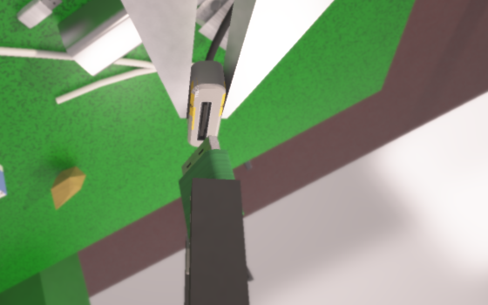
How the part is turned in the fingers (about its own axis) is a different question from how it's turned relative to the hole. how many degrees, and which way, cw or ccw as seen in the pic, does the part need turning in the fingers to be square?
19° ccw
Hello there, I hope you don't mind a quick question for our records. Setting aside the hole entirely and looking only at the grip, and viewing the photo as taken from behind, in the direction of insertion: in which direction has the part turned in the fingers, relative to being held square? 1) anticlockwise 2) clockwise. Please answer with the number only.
2
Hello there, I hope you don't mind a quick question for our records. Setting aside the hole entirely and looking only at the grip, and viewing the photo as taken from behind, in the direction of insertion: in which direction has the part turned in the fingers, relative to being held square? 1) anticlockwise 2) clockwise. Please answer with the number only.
2
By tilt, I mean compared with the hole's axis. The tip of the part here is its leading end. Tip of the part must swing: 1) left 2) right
2
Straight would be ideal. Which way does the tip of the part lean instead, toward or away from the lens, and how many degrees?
Toward the lens, 7°
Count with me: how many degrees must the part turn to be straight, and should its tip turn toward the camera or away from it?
7 degrees, away from the camera.
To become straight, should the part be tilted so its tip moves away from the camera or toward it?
It should be tilted so its tip moves away from the camera.
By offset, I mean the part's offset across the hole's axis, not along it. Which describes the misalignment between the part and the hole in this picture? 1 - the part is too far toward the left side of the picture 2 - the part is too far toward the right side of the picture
1
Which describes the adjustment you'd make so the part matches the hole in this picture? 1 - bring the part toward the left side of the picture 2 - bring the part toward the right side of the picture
2
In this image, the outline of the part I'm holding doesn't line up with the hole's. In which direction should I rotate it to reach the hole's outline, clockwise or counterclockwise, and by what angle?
Counterclockwise, 20°.
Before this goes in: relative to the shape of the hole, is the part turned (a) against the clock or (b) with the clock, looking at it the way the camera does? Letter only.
b
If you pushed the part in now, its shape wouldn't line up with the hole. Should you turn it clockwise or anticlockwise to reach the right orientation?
Turn it anticlockwise.
